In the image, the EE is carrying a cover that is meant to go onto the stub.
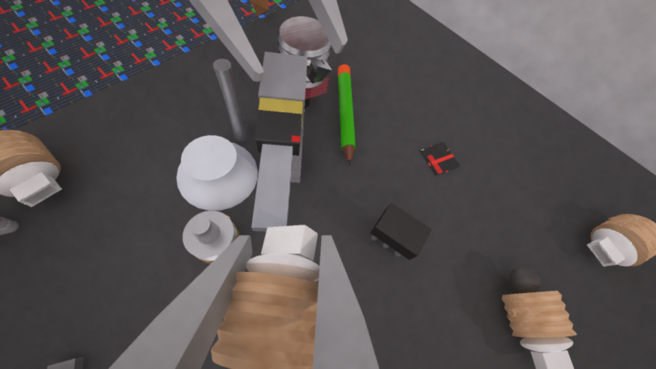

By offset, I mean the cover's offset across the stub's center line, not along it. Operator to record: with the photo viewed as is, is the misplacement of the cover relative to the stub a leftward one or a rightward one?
Rightward

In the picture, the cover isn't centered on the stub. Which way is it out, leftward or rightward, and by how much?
Rightward, 11 mm

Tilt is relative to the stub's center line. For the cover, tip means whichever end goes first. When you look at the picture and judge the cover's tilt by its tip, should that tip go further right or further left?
The tip should go further left.

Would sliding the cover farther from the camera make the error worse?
No
